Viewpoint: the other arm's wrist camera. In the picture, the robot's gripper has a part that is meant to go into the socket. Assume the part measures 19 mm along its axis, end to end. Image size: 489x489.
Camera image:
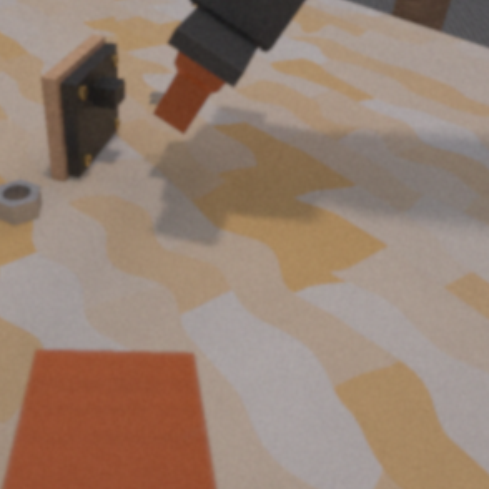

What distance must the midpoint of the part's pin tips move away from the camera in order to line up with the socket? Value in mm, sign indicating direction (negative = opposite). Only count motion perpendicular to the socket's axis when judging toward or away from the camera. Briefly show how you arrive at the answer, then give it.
Leading end at (150, 97), socket at (120, 94)
Gap along the axis ≈ 11.0 mm
Pushed straight in, it lands at (124, 93)
Its miss has a component of 3.3 px farther from the camera
Scale that way ≈ 0.8 px/mm
Offset = 3.3 / 0.8 = 4.1 mm
So: -4.1

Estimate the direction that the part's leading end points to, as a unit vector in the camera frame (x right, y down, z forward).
[-0.98, -0.13, 0.16]

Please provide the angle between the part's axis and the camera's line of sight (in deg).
79°
